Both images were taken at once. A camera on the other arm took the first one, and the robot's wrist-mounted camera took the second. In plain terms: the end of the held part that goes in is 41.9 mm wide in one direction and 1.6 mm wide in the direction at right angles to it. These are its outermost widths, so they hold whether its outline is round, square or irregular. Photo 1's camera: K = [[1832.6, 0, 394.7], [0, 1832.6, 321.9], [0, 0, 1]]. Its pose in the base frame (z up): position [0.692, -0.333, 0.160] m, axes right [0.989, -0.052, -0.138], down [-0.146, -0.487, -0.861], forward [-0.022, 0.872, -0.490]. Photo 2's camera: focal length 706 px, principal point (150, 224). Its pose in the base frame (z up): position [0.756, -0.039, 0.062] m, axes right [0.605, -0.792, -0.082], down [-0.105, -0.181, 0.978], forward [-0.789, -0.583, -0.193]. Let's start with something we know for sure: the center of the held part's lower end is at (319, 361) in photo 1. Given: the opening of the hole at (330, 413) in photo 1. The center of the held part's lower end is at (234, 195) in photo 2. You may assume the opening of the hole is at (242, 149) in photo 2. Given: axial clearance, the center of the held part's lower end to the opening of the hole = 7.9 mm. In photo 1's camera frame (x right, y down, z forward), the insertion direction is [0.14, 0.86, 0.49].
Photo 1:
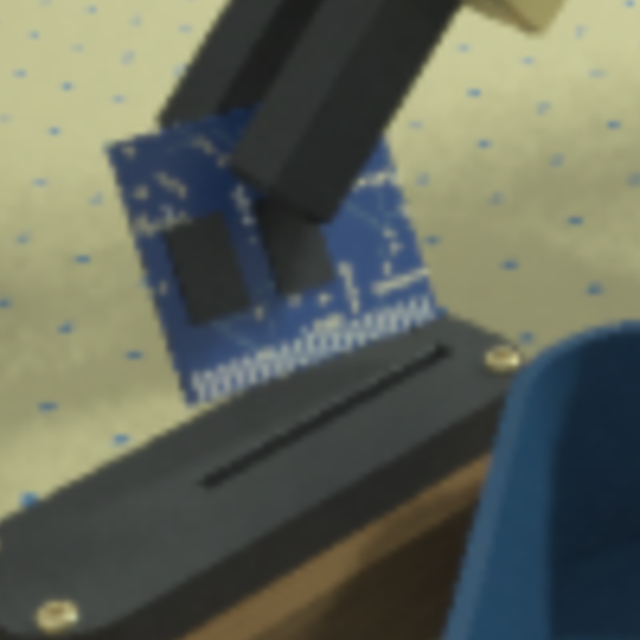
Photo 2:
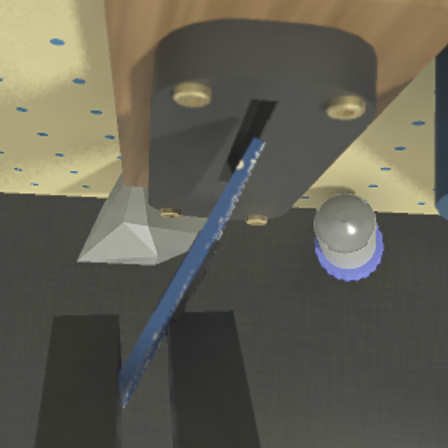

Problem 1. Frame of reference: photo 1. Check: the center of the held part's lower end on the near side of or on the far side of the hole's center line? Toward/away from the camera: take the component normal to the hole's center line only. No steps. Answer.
Far side
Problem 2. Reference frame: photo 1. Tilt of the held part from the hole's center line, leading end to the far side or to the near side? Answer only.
Near side
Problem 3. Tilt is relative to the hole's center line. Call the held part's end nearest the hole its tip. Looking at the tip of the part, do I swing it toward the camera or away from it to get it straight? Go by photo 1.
Away
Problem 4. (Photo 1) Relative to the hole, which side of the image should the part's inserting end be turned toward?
Left
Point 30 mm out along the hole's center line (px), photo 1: (294, 221)
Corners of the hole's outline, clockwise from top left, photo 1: (194, 479), (439, 343), (455, 351), (209, 489)
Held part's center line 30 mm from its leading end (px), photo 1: (254, 151)
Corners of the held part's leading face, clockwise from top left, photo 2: (254, 137), (265, 142), (220, 236), (213, 232)
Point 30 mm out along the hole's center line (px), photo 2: (231, 334)
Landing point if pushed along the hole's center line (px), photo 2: (237, 148)
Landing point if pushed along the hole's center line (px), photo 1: (328, 410)
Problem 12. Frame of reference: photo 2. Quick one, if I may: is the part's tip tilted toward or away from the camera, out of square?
Away
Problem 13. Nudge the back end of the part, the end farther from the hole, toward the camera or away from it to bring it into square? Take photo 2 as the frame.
Away from it
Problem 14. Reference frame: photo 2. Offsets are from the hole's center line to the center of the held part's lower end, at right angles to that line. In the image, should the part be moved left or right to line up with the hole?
Right
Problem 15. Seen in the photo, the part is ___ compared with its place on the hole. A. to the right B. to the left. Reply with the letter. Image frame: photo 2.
B
